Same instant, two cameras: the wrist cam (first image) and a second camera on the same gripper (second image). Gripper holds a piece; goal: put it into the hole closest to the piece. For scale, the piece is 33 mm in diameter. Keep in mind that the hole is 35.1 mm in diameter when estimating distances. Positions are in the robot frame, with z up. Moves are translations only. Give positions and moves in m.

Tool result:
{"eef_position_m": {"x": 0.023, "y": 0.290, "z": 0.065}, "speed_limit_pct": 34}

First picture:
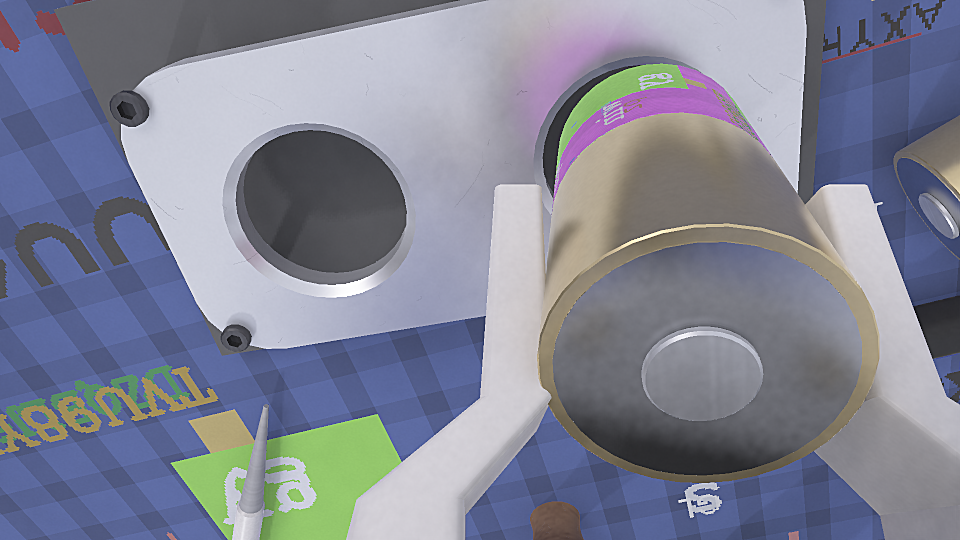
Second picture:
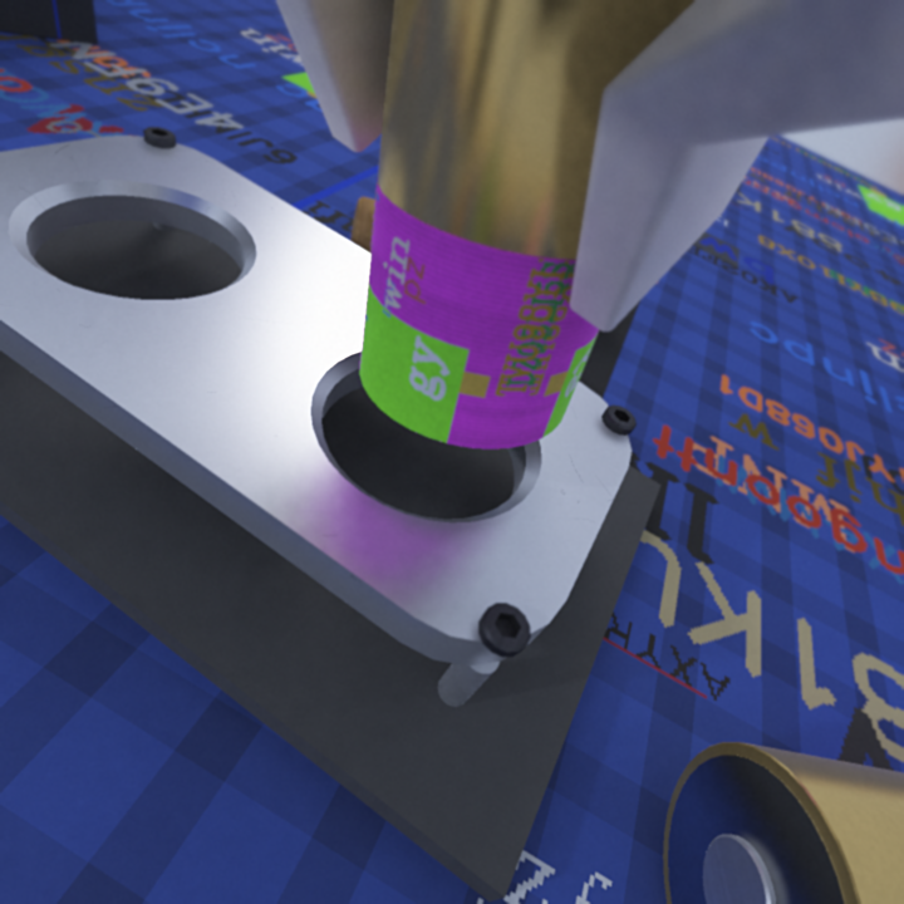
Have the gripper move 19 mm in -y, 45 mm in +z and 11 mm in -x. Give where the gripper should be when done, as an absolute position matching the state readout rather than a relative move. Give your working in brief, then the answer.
Now at {"x": 0.023, "y": 0.290, "z": 0.065}
Move by {"x": -0.011, "y": -0.019, "z": 0.045}
x: 0.023 - 0.011 = 0.012
y: 0.290 - 0.019 = 0.271
z: 0.065 + 0.045 = 0.110
So: {"x": 0.012, "y": 0.271, "z": 0.110}
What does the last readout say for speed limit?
34%
